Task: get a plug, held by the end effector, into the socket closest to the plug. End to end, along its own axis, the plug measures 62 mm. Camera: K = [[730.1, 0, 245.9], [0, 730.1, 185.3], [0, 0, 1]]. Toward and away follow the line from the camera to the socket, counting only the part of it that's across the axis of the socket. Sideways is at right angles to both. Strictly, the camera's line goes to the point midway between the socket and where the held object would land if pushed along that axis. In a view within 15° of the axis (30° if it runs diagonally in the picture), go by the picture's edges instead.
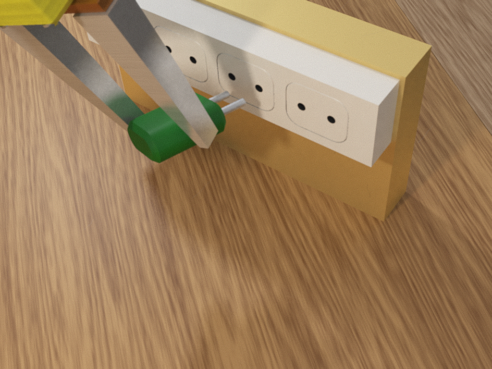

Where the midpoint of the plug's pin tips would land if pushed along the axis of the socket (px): (245, 88)
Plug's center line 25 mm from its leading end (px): (198, 115)
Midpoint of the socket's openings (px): (245, 82)
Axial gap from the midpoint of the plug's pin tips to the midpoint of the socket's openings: 9.3 mm

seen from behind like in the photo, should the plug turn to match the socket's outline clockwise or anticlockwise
clockwise

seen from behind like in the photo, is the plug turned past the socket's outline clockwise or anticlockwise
anticlockwise

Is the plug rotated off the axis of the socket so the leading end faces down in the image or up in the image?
Down

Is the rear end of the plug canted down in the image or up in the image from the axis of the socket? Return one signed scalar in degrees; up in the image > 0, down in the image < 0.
17

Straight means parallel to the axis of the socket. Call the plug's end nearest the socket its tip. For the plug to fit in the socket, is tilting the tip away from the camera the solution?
Yes

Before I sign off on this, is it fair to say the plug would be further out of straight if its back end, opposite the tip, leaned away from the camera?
Yes
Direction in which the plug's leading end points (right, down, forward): [0.83, -0.44, 0.33]

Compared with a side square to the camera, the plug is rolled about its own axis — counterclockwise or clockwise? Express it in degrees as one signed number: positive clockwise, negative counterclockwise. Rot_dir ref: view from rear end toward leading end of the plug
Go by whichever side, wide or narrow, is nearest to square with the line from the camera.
25

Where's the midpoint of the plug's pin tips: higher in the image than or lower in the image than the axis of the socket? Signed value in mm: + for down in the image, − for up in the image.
2.5
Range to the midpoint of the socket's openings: 42.2 cm

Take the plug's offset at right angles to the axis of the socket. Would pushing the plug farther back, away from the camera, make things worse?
Yes
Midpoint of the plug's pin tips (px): (236, 97)
